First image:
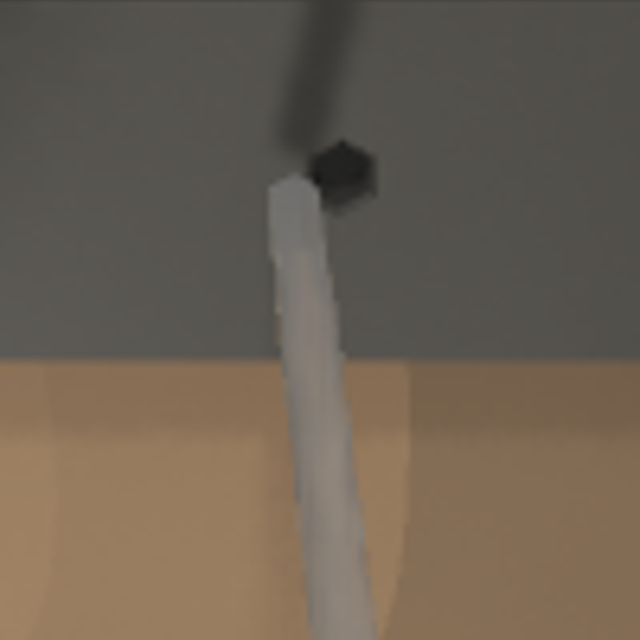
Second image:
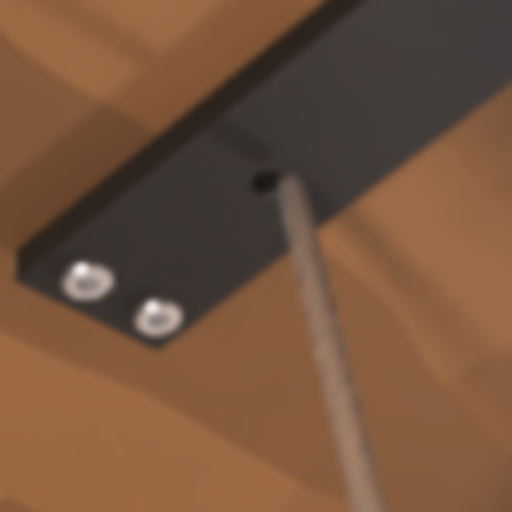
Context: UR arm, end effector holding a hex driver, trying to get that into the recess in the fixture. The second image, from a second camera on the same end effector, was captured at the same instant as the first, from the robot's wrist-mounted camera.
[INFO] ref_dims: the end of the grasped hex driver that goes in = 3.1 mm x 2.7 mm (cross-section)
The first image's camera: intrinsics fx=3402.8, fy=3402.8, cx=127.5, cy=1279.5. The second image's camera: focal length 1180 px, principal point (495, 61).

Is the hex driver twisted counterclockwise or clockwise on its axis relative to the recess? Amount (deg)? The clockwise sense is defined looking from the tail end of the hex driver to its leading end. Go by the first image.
Unclear from this view: somewhere between 7.0° clockwise and 22.0° counterclockwise. I'd look again from closer, or from another side.
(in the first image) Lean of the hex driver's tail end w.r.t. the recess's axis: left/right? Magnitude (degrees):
0.2° left
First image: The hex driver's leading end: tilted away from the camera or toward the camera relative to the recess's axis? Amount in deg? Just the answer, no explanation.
0.8° away
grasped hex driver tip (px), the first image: (293, 199)
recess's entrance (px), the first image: (341, 177)
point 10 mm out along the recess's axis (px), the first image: (353, 258)
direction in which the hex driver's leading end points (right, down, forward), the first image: [-0.01, -0.67, 0.74]
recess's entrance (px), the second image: (268, 184)
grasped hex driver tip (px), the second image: (290, 184)
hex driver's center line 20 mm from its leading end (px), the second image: (324, 323)
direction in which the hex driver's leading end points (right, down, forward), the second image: [-0.30, -0.61, 0.73]
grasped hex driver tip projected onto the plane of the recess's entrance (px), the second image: (286, 169)
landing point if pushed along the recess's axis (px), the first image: (290, 179)
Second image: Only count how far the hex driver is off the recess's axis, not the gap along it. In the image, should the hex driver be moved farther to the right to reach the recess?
No
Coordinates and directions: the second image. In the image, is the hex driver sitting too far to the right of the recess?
Yes
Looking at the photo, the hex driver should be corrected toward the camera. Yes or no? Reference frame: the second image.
No
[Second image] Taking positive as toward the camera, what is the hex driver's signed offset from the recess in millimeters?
+1.7 mm
